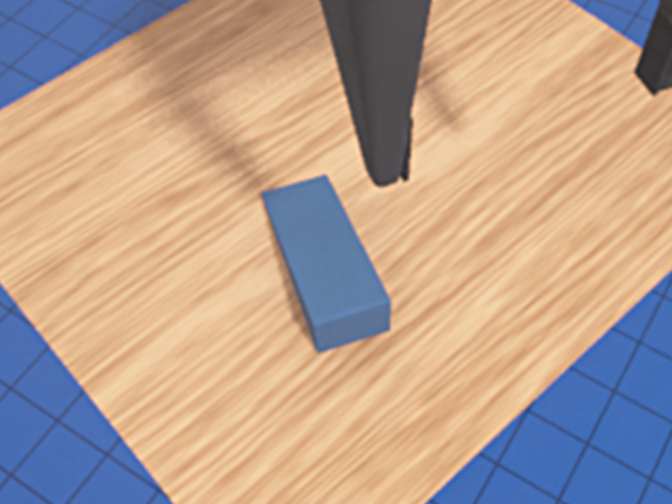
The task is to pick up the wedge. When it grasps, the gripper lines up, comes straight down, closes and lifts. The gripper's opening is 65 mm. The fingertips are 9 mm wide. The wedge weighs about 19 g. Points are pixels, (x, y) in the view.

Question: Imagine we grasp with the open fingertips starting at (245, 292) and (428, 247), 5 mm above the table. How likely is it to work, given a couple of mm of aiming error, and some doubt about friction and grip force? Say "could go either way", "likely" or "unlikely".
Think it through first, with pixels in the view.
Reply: Way in: clear.
The fingers overlap it by 10 mm from their tips.
Width at the pads: 25 mm
Once gripped, the pads press on it head-on.
Weight: about 19 g
Center of mass: (329, 269), 0 mm horizontally from the middle of where it's gripped
The pads can hold that.
Answer: likely
